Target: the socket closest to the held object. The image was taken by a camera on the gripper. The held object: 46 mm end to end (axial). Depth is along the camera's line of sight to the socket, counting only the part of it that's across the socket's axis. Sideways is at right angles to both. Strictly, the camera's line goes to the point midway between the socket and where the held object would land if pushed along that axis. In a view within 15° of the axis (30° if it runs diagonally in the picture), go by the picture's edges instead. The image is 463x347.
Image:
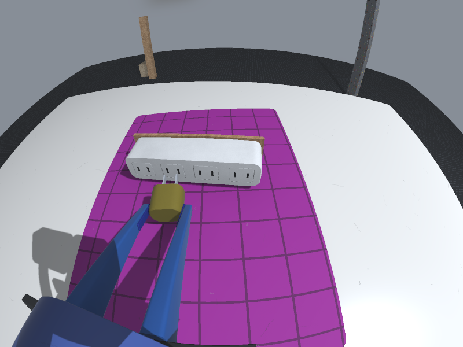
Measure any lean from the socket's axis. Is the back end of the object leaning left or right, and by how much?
Right, 9°
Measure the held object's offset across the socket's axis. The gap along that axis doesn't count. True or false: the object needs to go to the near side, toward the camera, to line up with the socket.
False
